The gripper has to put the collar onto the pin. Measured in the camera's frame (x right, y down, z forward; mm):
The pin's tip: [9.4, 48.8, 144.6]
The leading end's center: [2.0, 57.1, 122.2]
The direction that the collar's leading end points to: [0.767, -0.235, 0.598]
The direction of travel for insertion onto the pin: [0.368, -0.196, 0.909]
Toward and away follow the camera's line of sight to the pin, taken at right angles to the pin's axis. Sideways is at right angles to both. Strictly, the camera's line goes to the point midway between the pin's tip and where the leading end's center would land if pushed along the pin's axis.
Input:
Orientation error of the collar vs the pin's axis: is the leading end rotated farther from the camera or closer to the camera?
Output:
closer
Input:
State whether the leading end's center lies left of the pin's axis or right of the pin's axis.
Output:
right
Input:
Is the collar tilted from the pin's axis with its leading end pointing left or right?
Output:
right
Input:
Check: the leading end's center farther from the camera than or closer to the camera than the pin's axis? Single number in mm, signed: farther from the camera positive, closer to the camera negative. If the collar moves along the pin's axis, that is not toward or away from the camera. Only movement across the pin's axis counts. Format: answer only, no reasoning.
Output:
+2
